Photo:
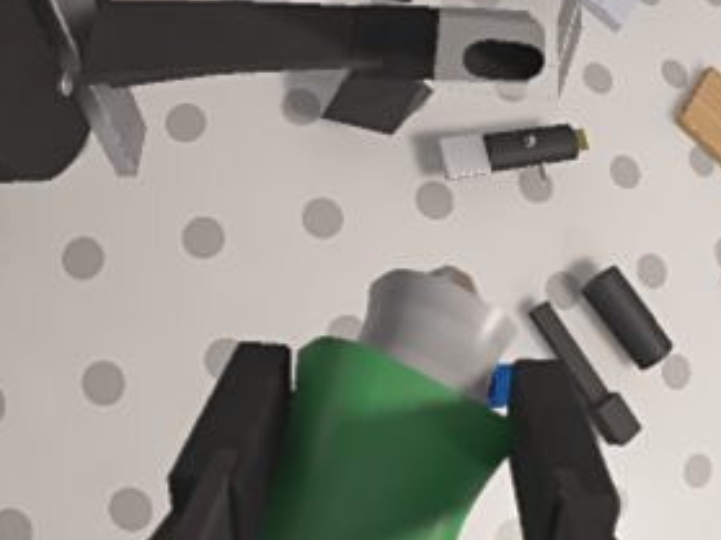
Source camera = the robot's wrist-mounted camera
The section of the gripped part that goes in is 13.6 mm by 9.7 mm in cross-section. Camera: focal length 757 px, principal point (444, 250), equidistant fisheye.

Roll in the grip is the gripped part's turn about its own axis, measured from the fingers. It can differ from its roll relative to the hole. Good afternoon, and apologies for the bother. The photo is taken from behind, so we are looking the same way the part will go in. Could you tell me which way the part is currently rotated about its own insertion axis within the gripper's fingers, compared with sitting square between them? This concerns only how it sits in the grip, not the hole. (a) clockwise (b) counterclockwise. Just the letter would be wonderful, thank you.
a
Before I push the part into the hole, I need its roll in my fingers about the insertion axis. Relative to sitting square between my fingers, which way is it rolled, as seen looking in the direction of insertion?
Clockwise
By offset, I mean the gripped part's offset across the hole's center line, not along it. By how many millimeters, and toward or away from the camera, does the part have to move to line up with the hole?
5.9 mm toward the camera.
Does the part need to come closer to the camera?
Yes.
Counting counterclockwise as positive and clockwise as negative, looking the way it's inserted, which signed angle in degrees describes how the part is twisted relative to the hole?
-23°
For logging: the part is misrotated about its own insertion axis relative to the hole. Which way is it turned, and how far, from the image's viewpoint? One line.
clockwise 23 degrees
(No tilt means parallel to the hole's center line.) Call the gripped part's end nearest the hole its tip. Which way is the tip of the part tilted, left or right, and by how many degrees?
Right, 17 degrees
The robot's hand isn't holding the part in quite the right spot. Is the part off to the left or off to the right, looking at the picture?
It's off to the left.
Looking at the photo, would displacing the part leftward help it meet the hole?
No
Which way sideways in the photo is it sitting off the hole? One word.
left
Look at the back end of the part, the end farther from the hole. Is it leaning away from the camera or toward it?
Toward it
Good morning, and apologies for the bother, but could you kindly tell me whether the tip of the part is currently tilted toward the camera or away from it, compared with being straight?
Away
